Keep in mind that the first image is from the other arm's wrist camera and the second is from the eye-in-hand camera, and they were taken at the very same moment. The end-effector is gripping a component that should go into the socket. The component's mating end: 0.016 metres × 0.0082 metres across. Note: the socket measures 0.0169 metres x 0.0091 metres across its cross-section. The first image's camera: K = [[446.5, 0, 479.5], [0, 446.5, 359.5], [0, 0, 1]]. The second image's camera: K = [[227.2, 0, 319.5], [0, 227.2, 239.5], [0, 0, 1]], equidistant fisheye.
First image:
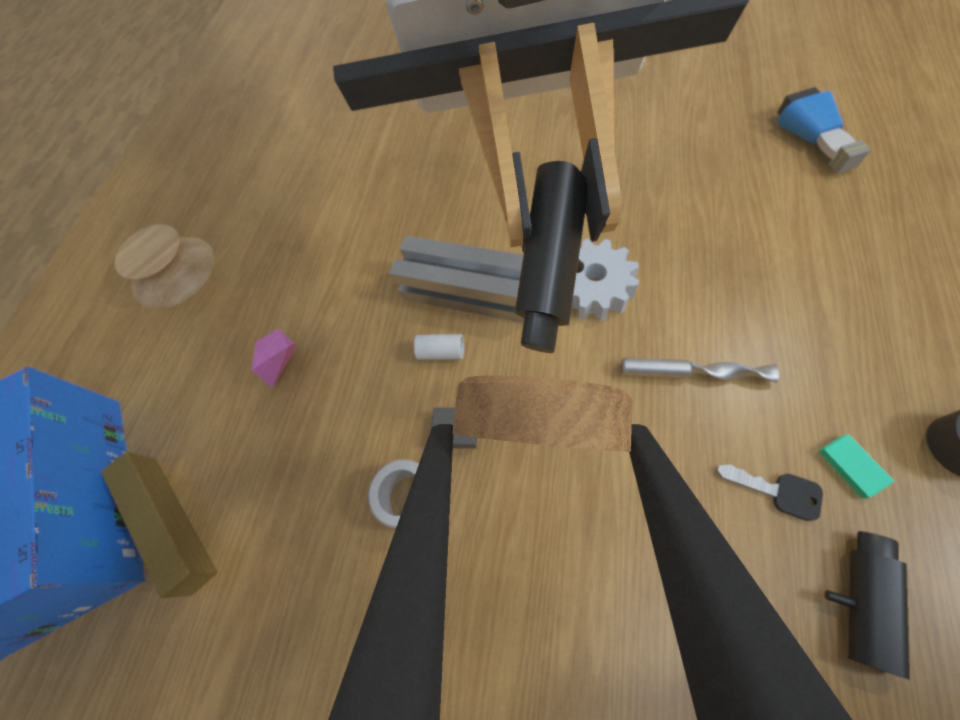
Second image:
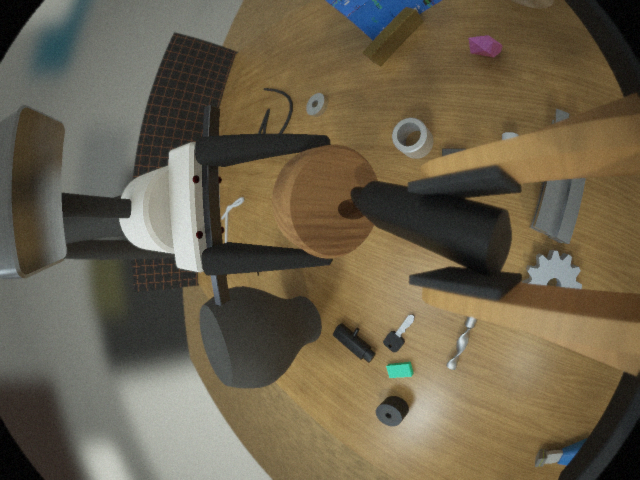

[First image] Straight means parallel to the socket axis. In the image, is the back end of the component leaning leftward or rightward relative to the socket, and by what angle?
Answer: Rightward, 4°
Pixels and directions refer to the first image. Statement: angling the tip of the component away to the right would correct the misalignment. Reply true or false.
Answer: true
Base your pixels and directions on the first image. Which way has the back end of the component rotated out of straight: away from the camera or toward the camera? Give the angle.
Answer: Toward the camera, 3°
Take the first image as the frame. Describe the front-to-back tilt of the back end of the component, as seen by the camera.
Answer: Leaning toward the camera
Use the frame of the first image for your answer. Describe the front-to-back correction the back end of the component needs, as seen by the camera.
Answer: Leaning away from the camera
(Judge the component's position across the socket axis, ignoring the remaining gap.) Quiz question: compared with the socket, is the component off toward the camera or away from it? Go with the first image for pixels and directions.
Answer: Toward it
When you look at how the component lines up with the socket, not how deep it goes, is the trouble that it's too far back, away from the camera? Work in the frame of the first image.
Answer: No
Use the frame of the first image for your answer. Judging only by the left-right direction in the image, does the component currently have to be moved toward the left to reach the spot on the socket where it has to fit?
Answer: No
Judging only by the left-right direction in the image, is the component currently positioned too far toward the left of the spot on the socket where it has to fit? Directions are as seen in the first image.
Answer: Yes
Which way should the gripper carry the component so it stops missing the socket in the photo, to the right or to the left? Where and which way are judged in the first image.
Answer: It should carry it to the right.
